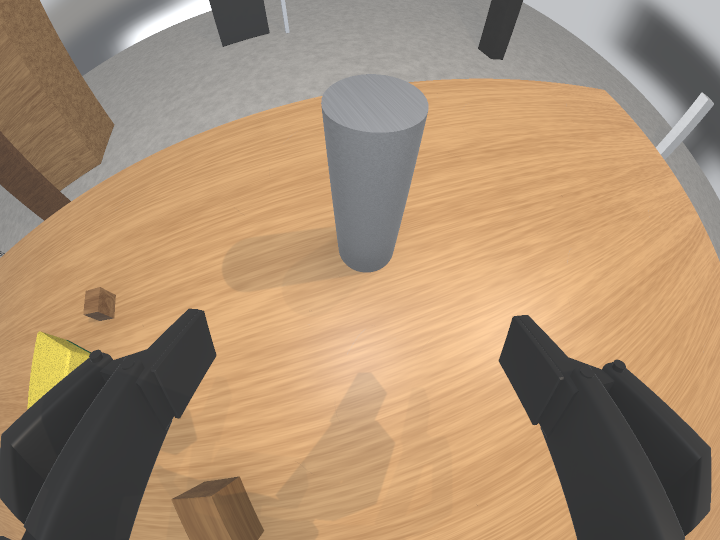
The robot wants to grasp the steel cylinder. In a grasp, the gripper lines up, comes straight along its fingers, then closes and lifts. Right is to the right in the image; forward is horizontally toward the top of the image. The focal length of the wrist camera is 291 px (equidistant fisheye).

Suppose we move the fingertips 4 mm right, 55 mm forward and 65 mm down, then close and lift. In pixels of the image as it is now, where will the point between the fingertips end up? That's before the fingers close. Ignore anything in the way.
(364, 266)

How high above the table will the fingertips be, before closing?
12 mm

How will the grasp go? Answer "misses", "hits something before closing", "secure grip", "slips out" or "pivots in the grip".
slips out

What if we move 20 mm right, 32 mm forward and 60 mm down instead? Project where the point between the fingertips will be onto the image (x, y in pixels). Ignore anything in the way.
(392, 300)

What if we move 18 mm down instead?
(357, 348)

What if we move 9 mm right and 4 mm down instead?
(383, 344)

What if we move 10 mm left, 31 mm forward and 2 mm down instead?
(332, 261)
